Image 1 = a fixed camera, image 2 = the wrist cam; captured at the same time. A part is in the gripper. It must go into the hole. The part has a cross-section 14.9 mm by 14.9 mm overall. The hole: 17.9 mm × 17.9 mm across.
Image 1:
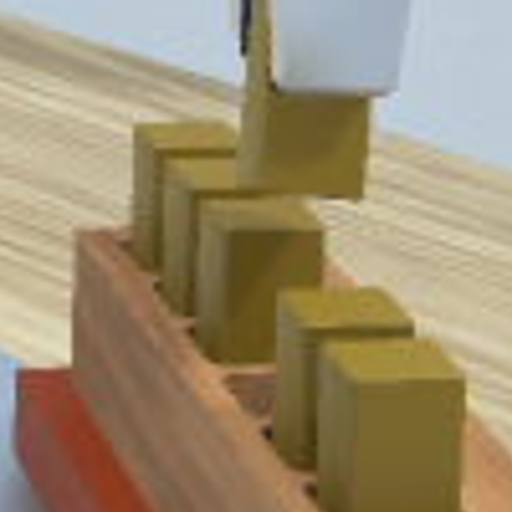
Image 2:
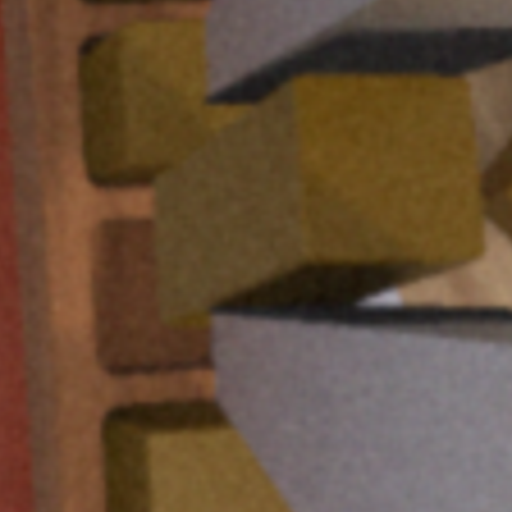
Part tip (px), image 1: (298, 190)
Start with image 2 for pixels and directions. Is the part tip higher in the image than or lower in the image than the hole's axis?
Higher
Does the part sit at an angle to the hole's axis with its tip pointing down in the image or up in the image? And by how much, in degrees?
8.7 deg down
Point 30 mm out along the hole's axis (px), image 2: (234, 295)
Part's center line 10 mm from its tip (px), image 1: (305, 117)
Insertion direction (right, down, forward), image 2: [-0.12, 0.02, 0.99]
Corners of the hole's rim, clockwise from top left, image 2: (87, 219), (241, 210), (251, 366), (97, 378)
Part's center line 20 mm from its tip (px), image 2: (302, 212)
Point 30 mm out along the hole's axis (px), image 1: (305, 177)
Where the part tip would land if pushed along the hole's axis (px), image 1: (291, 383)
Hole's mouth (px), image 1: (297, 393)
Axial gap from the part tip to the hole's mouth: 27 mm
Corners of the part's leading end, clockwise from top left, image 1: (233, 179), (338, 188), (365, 202), (257, 193)
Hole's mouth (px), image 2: (169, 293)
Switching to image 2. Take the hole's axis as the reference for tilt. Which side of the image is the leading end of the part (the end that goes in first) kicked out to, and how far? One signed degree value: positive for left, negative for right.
5.1°
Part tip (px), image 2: (227, 251)
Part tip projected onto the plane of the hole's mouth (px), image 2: (170, 255)
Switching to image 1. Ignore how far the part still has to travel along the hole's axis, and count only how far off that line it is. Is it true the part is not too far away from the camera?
No
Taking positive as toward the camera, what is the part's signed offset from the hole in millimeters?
-4 mm
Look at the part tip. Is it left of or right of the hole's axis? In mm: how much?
1 mm left
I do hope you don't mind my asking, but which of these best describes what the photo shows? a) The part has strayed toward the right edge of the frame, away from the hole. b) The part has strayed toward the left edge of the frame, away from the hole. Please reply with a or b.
b
